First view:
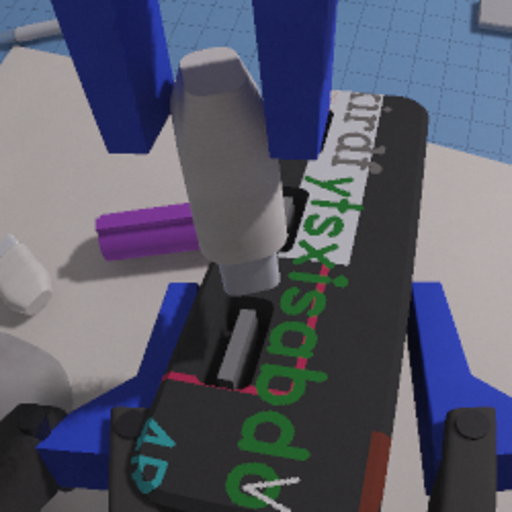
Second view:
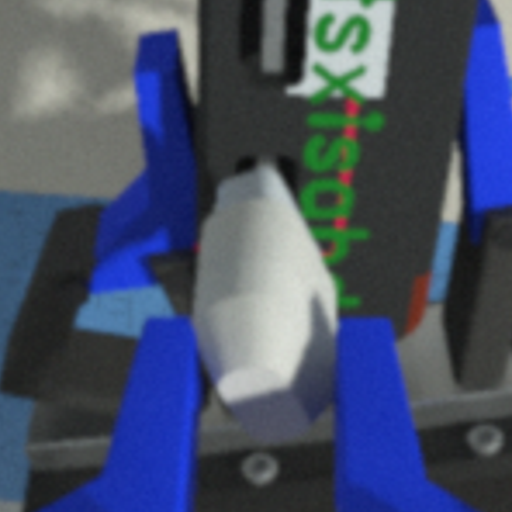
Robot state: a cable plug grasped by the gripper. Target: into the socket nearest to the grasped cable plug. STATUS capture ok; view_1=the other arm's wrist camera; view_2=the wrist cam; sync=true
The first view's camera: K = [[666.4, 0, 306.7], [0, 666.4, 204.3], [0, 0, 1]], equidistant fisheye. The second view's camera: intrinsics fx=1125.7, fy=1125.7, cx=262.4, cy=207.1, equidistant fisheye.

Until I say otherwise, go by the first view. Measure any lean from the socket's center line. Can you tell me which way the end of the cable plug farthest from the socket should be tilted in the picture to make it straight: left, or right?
Right
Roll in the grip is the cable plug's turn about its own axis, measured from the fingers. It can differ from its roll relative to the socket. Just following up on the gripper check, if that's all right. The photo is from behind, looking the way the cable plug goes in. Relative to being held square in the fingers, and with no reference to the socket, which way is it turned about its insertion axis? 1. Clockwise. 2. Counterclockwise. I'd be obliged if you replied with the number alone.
2
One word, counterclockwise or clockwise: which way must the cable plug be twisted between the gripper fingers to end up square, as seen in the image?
clockwise
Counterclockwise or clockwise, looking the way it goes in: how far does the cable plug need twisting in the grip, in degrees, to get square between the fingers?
clockwise, 23 degrees
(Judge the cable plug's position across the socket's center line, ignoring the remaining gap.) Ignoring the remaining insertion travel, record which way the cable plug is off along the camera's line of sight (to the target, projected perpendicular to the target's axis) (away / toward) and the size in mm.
Away, 6 mm
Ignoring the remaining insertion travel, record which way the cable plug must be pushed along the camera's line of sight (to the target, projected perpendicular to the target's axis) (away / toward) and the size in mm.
Toward, 6 mm
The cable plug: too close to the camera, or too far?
Too far
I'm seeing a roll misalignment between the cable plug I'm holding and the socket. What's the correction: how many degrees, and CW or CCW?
26° CW
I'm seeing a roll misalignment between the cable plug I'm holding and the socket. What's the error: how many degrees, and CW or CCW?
26° CCW
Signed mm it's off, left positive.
-3 mm
